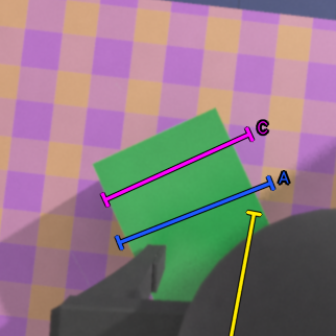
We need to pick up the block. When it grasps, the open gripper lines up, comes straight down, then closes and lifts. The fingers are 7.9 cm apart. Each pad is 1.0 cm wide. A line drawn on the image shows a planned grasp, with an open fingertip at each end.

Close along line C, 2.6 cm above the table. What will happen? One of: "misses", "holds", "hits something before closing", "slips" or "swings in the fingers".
holds
